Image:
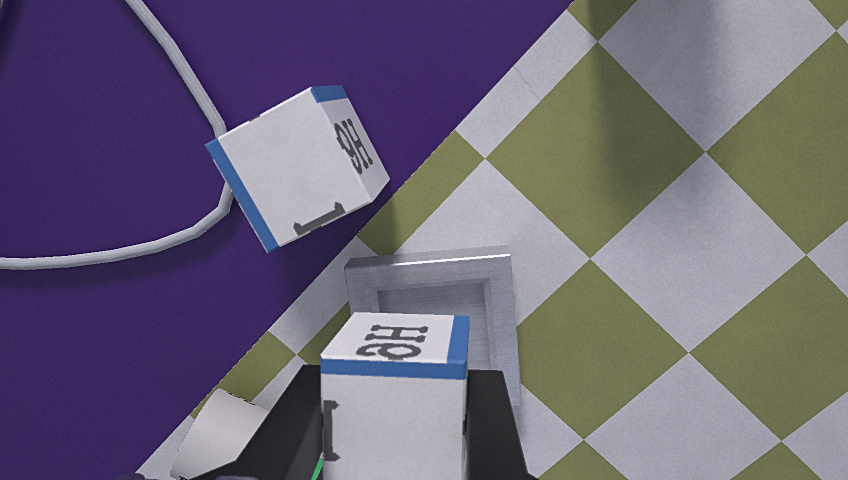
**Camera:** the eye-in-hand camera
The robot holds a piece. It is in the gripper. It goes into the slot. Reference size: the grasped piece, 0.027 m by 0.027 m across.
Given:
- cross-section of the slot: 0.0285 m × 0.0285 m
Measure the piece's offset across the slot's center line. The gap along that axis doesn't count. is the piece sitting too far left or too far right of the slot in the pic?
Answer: too far left
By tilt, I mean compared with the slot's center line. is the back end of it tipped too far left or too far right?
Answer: left
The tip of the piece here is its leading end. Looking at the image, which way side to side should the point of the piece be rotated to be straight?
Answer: Left
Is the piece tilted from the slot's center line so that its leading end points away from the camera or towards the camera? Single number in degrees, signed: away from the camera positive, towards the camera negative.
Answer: 7
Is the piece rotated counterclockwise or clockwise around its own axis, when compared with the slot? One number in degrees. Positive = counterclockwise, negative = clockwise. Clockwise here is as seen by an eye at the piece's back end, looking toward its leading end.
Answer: -6
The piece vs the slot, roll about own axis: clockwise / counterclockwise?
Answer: clockwise
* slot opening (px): (434,338)
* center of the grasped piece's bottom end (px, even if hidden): (411,368)
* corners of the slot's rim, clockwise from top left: (375,293), (483,284), (492,383), (389,389)
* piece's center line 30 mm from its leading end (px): (393,425)
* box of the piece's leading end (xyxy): [357, 313, 467, 422]
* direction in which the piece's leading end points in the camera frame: [0.10, -0.14, 0.99]
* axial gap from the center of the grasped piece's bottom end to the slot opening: 1.88 cm
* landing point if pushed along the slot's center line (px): (418,335)
